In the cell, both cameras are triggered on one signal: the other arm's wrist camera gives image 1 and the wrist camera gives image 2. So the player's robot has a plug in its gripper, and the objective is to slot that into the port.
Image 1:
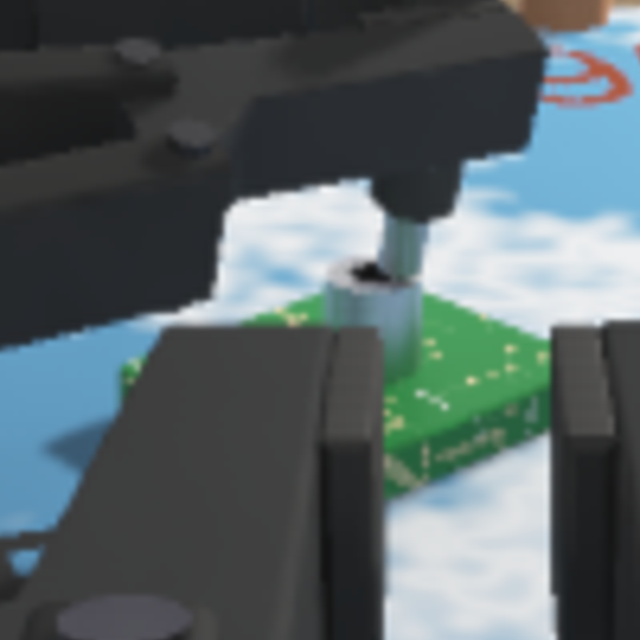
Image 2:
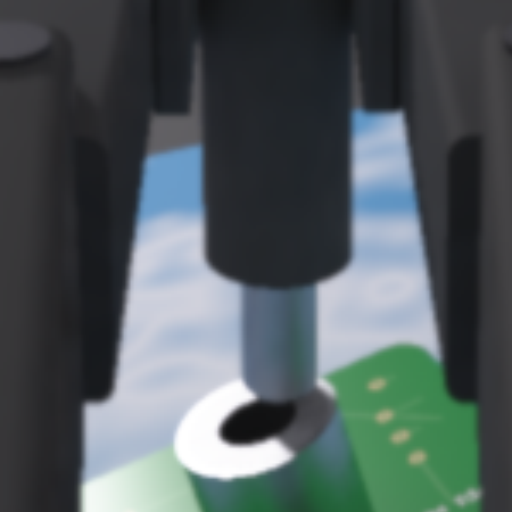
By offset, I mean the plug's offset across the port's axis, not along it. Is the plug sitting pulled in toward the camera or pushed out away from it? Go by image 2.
Pushed out away from the camera, 2 mm.
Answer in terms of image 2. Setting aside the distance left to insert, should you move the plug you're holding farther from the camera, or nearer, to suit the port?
Nearer
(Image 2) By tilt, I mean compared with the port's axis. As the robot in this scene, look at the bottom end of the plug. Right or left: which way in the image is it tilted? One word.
left
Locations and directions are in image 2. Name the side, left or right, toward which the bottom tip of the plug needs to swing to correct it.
right
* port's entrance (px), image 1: [374, 273]
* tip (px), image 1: [398, 270]
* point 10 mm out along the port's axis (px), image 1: [376, 195]
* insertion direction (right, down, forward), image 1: [-0.02, 0.93, 0.38]
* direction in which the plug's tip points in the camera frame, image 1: [-0.15, 0.79, 0.59]
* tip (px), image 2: [279, 389]
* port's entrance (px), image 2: [256, 421]
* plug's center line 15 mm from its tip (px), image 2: [277, 200]
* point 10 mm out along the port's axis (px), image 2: [215, 302]
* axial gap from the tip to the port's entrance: 1 mm
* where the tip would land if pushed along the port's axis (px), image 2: [282, 397]
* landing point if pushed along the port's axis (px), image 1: [397, 276]
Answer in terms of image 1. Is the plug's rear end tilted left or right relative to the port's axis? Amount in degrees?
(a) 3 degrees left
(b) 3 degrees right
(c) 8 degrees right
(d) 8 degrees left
c
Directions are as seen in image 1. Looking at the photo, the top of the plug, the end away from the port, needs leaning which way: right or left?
left
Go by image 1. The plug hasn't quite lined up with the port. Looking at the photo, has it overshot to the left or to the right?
It has overshot to the right.
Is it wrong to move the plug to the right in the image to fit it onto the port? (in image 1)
Yes
